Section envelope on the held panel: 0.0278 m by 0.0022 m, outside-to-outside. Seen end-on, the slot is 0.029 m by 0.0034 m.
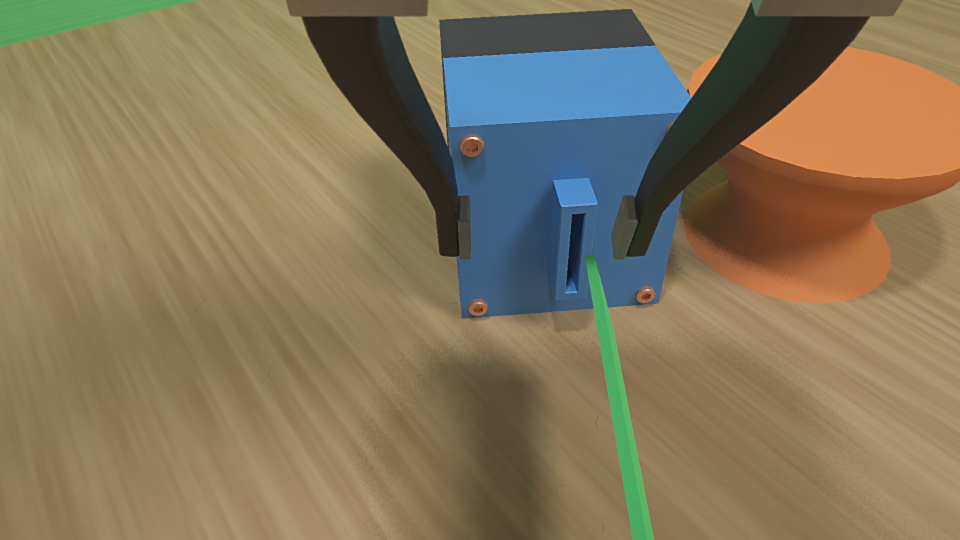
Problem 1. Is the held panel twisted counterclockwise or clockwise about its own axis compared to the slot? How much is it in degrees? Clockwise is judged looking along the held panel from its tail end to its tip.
counterclockwise, 15.8°
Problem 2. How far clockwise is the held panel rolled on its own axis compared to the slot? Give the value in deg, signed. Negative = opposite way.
-15.8
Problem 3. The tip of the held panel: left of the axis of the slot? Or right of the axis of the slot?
right
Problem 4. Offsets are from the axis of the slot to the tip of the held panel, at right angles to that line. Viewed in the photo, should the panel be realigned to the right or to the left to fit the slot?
Left
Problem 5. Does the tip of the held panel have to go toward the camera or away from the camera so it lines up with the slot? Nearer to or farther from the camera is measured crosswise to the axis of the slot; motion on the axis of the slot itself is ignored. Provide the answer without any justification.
away
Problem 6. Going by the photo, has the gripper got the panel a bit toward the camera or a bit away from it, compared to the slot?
A bit toward the camera, 10.0 mm.
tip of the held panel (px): (599, 294)
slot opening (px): (574, 255)
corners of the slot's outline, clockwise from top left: (572, 215), (584, 214), (576, 291), (565, 292)
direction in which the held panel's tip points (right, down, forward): [0.00, -0.69, 0.72]
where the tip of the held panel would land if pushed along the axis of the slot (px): (578, 226)
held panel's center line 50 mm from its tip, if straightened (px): (658, 479)
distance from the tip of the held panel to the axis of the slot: 1.05 cm
